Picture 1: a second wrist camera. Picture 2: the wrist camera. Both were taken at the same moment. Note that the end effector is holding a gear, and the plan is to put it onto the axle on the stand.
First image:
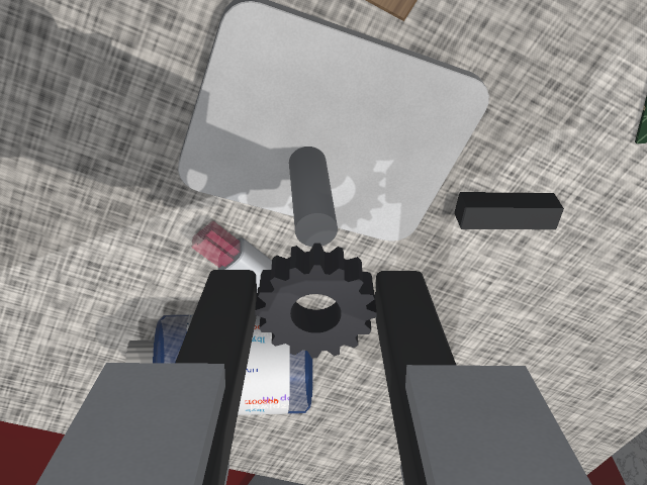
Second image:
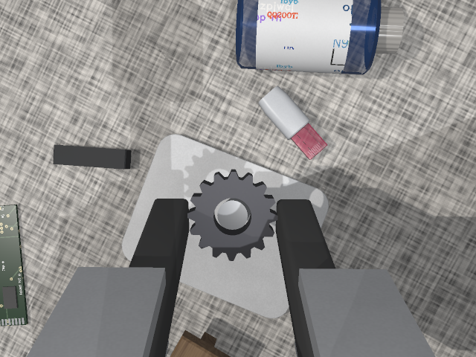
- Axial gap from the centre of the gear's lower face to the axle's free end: 23.9 mm
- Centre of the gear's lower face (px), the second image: [232, 212]
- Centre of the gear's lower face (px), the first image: [315, 290]
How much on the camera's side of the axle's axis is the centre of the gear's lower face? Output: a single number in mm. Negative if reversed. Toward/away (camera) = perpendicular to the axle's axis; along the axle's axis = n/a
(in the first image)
-3.7
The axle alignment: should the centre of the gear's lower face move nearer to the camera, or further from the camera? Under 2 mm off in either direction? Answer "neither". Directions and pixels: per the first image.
Nearer
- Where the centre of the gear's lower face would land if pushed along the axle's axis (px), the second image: [237, 207]
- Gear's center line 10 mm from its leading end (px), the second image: [232, 216]
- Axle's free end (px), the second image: [232, 215]
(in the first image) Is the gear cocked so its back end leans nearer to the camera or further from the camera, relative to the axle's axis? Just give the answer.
Nearer
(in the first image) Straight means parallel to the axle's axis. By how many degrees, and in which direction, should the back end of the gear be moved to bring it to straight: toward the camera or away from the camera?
4.9°, away from the camera
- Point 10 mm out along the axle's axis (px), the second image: [230, 218]
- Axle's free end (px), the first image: [316, 230]
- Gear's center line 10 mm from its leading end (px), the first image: [315, 313]
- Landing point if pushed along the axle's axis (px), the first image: [310, 240]
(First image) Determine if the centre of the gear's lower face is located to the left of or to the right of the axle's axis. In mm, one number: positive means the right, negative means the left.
-2.4
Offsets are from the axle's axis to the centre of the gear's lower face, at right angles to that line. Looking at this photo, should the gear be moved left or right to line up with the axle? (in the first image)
It should be moved right.
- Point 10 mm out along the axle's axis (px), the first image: [319, 250]
